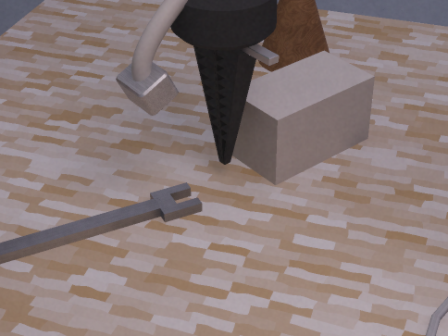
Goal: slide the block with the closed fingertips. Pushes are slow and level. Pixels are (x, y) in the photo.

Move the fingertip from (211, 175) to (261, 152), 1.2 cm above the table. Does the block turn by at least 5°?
No
